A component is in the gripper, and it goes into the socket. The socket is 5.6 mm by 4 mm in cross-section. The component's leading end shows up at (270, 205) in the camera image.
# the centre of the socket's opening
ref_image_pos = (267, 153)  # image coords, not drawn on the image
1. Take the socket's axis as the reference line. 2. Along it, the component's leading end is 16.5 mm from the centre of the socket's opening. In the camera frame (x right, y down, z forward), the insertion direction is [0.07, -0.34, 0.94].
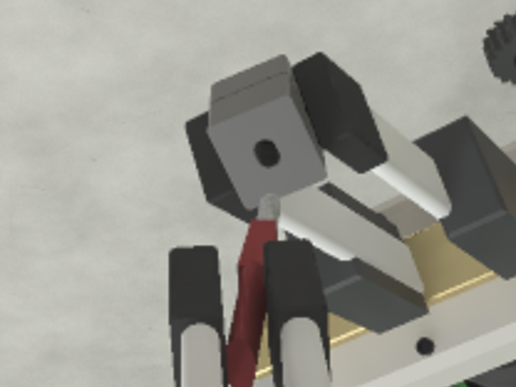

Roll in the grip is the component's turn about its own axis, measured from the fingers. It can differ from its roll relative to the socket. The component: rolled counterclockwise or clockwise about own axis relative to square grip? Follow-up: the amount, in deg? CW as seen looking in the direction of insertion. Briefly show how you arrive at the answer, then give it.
Across its tip, its midline runs from (260, 205) to (280, 205)
Square in the fingers, that would run from (260, 205) to (280, 205)
So it's rolled about 0°
So: 0 deg
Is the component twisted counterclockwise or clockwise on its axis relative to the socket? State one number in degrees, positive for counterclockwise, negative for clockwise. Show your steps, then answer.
Across its tip, its midline runs from (260, 205) to (280, 205)
Matched to the socket, that would run from (261, 208) to (279, 202)
So it's rolled about 21° clockwise
So: -21
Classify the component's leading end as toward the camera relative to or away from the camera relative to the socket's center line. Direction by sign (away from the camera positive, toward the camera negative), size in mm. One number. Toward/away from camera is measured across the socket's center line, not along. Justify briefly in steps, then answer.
Tip at (270, 205), socket at (267, 153)
Gap along the axis ≈ 16.5 mm
Pushed straight in, it lands at (268, 166)
Its miss has a component of 12.3 px away from the camera
Scale that way ≈ 5.02 px/mm
Offset = 12.3 / 5.02 = 2.5 mm
So: +2.5
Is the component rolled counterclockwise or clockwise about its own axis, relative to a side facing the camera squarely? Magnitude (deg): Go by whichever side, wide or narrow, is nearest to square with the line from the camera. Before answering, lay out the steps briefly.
Across its tip, its midline runs from (260, 205) to (280, 205)
Square to the camera, that would run from (260, 203) to (280, 207)
So it's rolled about 13° counterclockwise
So: counterclockwise, 13 deg
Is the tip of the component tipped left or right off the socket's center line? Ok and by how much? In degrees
right, 6 deg
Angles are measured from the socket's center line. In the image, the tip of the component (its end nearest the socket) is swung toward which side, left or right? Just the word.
right
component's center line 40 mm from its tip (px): (246, 332)
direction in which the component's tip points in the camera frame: [0.17, -0.35, 0.92]
